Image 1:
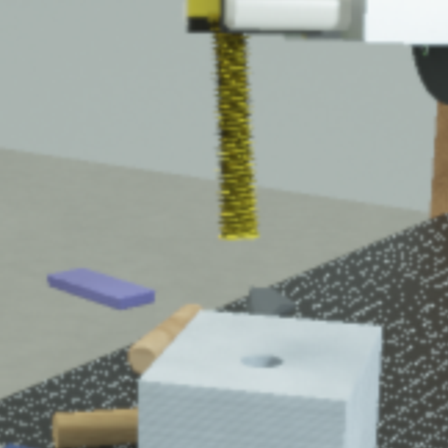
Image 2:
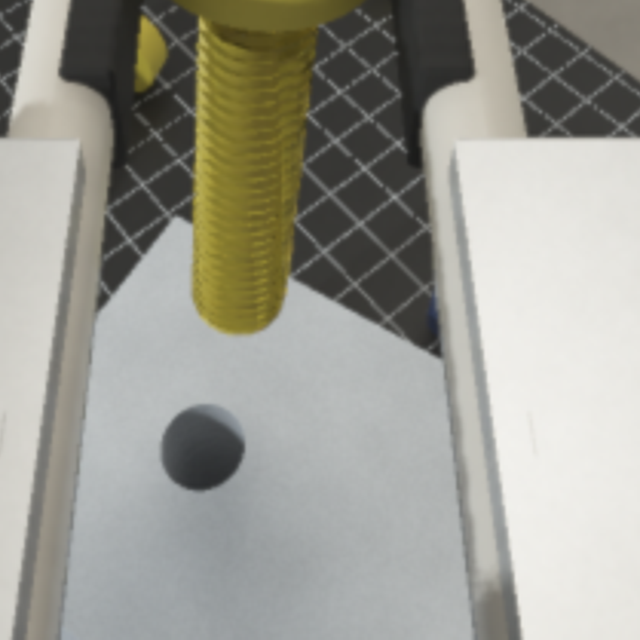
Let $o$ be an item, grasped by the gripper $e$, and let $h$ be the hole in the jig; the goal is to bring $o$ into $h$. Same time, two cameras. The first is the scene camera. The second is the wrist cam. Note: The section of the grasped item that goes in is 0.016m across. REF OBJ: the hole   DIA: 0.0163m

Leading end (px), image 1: [239, 238]
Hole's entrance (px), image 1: [261, 361]
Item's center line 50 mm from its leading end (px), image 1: [233, 101]
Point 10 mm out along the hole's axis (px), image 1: [262, 335]
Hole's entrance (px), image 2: [202, 446]
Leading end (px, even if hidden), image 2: [238, 294]
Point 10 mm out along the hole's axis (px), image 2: [194, 423]
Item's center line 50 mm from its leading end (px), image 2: [252, 103]
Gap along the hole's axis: 44.6 mm
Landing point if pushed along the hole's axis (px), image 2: [267, 413]
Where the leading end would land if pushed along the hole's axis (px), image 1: [235, 352]
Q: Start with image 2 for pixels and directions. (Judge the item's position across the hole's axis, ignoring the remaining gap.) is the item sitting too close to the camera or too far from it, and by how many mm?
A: too far from the camera, 1.7 mm
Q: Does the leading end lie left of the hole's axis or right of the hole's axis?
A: Right
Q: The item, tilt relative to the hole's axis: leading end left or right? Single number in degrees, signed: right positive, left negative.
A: -9
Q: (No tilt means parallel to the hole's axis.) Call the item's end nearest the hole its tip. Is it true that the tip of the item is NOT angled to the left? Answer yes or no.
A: no
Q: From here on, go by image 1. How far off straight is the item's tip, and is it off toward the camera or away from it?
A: 8°, toward the camera
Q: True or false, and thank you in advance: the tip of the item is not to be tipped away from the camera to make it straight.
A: False
